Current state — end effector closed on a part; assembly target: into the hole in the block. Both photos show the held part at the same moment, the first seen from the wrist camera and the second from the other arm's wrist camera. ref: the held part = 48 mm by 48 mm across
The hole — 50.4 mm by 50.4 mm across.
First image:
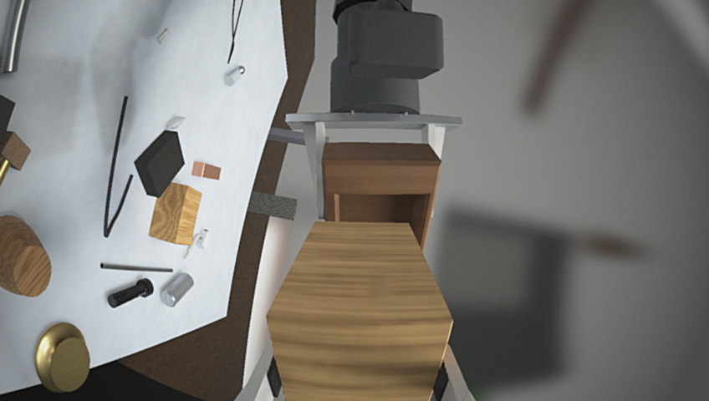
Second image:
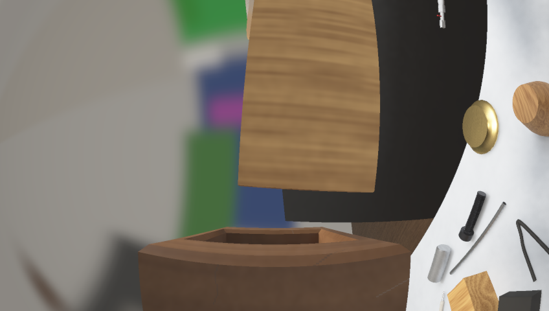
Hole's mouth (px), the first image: (380, 231)
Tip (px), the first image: (360, 263)
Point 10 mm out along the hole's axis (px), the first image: (382, 242)
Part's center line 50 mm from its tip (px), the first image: (359, 322)
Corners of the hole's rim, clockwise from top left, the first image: (338, 196), (427, 196), (414, 259), (340, 261)
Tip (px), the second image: (301, 179)
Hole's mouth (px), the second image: (271, 235)
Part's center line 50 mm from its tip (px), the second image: (307, 69)
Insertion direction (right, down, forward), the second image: [0.00, 0.96, -0.27]
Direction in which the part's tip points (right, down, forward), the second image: [-0.06, 1.00, 0.05]
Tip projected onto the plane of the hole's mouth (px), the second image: (302, 234)
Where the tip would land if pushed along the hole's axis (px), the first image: (359, 235)
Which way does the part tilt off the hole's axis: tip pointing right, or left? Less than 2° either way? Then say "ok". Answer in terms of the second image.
Left
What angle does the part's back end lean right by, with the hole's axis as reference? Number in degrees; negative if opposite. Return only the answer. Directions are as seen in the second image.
5
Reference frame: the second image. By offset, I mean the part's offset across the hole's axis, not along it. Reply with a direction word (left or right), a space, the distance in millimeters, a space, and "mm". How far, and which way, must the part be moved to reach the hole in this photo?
left 13 mm
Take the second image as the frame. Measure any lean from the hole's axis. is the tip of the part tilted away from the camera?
yes
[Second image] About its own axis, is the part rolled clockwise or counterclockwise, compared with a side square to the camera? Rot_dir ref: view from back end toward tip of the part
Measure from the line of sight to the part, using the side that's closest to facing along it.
Counterclockwise
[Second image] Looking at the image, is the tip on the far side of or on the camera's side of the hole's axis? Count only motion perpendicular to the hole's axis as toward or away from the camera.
Far side
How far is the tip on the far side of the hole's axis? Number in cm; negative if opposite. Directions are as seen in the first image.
0.1
